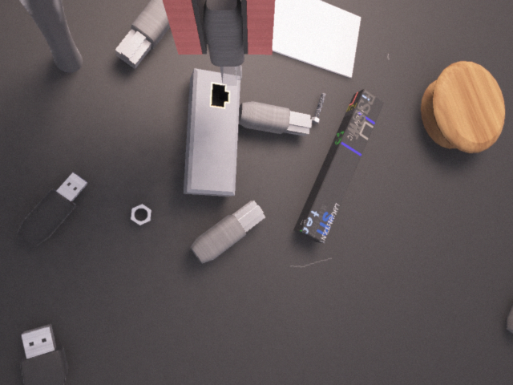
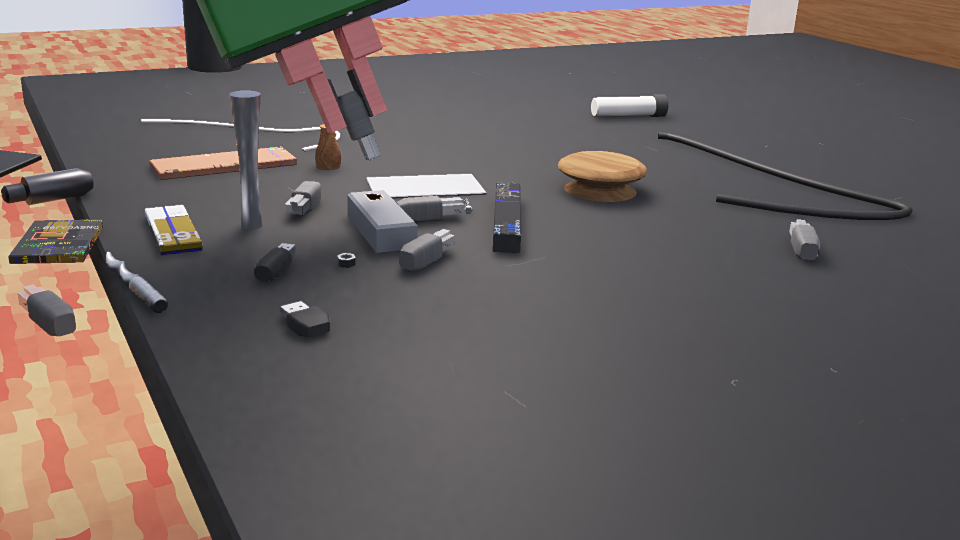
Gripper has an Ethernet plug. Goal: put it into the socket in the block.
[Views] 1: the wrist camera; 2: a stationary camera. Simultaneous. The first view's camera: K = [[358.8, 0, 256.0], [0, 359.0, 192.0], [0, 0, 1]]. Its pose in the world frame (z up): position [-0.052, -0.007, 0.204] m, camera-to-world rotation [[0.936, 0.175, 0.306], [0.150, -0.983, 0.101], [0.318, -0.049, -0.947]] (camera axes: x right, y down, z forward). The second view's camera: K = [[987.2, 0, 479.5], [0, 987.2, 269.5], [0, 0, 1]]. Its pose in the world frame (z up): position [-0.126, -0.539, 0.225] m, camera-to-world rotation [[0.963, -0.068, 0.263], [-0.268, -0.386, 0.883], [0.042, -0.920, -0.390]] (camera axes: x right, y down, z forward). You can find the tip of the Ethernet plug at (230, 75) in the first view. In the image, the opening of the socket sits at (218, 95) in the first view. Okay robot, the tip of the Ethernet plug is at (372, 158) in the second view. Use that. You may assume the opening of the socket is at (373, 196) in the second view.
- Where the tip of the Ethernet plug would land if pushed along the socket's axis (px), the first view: (218, 92)

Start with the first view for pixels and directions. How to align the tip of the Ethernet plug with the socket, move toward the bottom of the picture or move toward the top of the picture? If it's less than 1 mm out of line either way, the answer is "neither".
Down

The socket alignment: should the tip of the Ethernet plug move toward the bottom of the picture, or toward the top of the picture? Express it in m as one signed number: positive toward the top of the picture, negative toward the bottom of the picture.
-0.002
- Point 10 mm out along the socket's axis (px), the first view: (222, 89)
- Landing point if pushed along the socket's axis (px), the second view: (372, 196)

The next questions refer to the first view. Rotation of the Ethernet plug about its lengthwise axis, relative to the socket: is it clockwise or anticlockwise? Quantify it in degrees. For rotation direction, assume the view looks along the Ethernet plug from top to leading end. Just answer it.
0°

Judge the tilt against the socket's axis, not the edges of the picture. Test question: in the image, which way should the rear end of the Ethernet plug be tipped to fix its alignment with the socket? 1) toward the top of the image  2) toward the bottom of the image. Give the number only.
2

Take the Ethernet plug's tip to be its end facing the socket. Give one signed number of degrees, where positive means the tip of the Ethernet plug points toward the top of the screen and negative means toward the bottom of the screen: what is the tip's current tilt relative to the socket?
-16
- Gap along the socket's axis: 0.025 m

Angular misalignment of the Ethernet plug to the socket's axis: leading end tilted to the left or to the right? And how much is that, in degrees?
18° right

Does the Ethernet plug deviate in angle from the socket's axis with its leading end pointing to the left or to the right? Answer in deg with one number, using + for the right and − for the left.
+18
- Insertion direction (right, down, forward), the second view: [-0.04, 0.92, 0.39]
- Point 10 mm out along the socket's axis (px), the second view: (373, 182)

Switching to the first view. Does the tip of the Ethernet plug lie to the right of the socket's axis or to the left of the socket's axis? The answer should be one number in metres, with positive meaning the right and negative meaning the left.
0.000
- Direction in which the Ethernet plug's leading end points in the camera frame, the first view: [0.00, 0.32, 0.95]
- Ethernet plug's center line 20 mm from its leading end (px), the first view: (226, 45)
